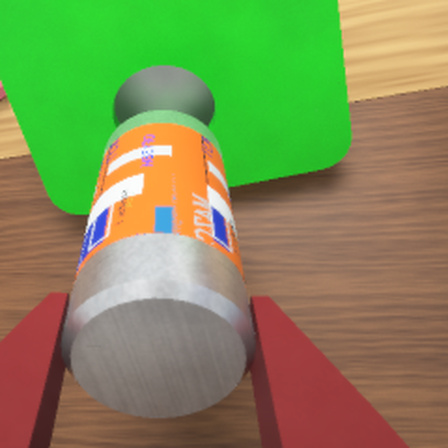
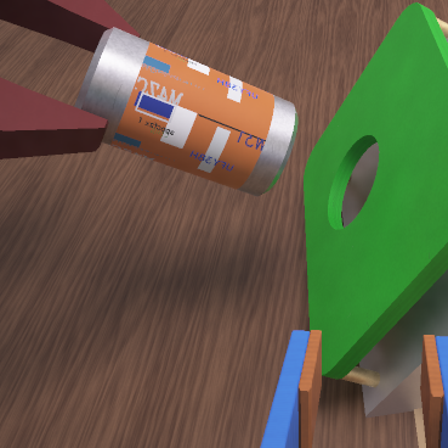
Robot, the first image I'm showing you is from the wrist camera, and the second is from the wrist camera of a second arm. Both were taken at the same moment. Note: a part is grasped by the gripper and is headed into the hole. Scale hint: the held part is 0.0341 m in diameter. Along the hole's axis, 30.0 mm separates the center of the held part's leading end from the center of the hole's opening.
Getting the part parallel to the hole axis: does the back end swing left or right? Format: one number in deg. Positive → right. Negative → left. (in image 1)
-0.5
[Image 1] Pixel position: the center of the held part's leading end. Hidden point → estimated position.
(163, 158)
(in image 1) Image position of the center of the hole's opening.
(164, 113)
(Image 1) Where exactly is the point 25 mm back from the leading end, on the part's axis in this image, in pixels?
(161, 214)
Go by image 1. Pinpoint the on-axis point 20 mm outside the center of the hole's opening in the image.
(163, 143)
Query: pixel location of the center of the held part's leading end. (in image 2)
(278, 151)
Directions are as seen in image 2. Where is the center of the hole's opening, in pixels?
(352, 181)
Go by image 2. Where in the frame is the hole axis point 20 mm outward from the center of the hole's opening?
(303, 162)
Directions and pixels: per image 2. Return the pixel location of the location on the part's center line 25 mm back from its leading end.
(208, 124)
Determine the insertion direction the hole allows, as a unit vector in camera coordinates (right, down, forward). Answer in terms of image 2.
[0.86, 0.34, 0.37]
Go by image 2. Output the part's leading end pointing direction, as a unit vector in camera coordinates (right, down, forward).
[0.86, 0.33, 0.38]
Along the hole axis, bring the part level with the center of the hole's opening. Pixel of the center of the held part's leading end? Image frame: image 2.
(353, 180)
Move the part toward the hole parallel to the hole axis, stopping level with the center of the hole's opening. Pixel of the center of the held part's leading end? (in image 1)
(164, 111)
